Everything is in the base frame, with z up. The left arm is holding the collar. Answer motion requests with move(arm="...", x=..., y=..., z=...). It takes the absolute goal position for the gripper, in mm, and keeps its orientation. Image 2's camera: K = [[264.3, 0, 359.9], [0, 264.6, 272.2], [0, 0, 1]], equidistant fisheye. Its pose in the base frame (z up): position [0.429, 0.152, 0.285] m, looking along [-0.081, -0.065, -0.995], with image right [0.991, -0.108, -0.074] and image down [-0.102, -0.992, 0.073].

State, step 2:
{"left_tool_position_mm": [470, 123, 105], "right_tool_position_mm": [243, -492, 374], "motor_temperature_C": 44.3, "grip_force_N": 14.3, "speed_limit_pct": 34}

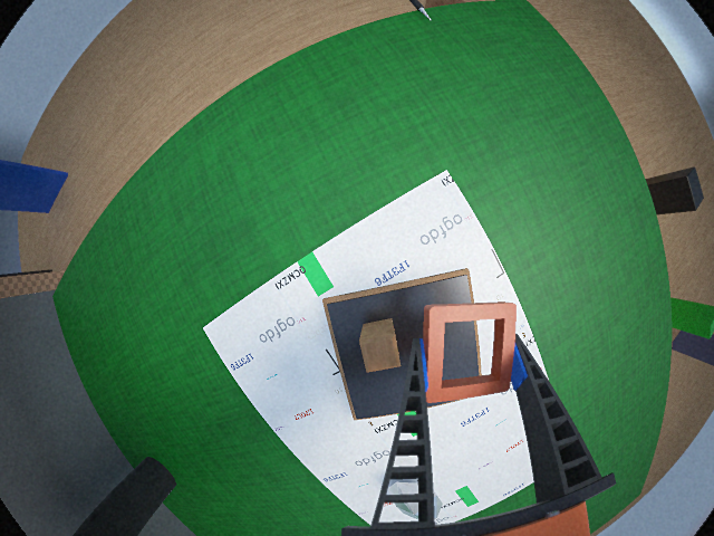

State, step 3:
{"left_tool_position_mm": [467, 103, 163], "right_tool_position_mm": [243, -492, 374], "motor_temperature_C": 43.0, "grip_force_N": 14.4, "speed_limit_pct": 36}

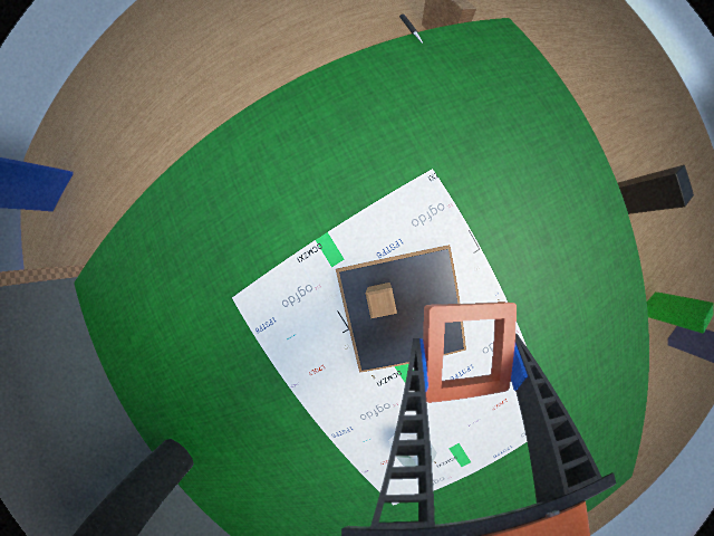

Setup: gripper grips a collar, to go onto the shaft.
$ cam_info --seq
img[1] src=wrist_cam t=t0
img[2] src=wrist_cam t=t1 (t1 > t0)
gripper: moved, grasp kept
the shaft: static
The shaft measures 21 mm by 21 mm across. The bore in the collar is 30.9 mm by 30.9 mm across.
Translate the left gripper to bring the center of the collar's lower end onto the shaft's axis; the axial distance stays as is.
move(arm="left", x=426, y=114, z=163)
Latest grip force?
14.4 N
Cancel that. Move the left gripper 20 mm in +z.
move(arm="left", x=467, y=103, z=183)
